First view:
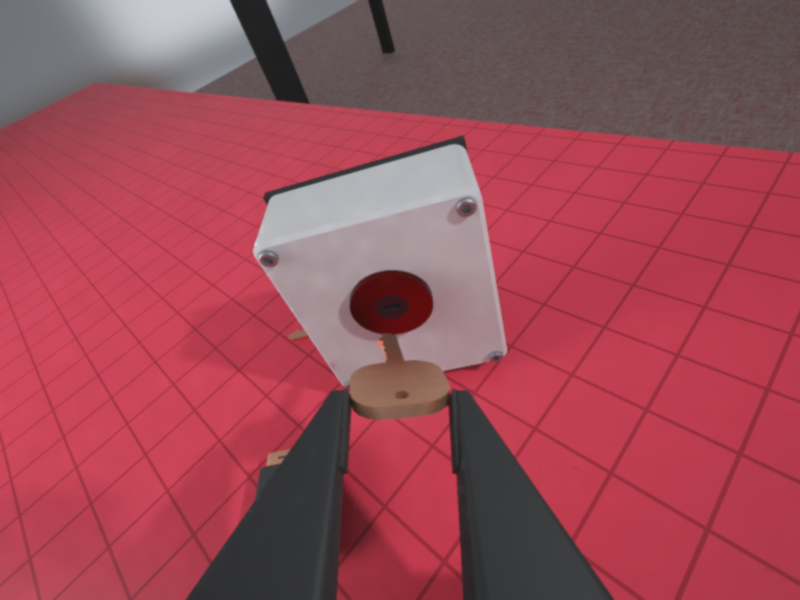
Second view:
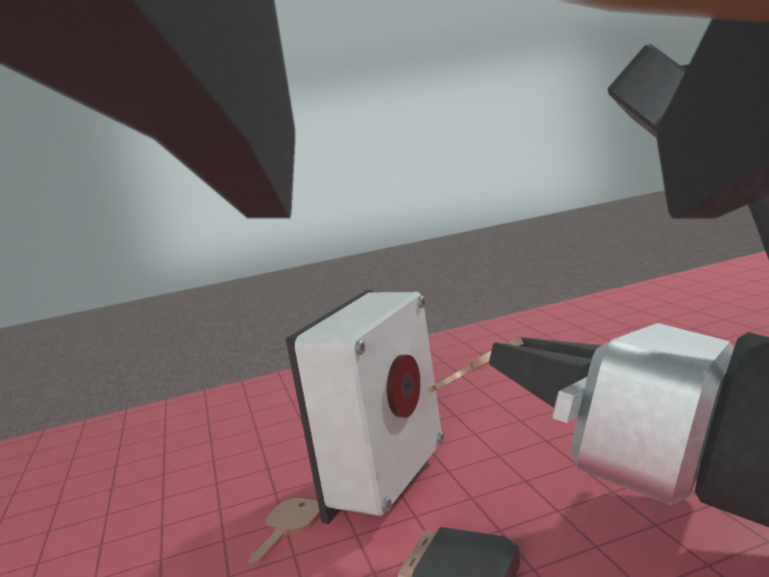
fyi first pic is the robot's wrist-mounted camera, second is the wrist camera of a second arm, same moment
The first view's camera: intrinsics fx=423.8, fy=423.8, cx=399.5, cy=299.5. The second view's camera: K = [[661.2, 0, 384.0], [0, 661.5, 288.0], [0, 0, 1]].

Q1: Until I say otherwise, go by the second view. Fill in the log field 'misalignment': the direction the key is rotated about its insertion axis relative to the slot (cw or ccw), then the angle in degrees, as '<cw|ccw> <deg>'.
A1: cw 15
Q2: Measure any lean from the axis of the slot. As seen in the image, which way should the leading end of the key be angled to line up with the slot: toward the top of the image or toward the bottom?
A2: top
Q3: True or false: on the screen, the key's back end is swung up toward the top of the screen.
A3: True
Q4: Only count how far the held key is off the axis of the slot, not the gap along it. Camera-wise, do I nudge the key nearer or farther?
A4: farther
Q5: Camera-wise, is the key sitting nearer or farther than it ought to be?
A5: nearer
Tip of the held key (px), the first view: (385, 336)
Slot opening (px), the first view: (391, 307)
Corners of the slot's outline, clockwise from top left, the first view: (381, 307), (399, 303), (401, 308), (383, 312)
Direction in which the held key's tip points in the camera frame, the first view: [-0.12, -0.26, 0.96]
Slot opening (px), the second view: (407, 386)
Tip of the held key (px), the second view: (428, 391)
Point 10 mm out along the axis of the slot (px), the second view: (425, 387)
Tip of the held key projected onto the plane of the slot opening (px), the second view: (405, 389)
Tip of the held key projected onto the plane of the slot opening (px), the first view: (385, 310)
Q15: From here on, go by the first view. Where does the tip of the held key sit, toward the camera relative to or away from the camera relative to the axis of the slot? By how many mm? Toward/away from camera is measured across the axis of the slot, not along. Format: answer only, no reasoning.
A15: Away, 1.4 mm
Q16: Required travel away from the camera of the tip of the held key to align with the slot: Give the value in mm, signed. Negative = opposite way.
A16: -1.4
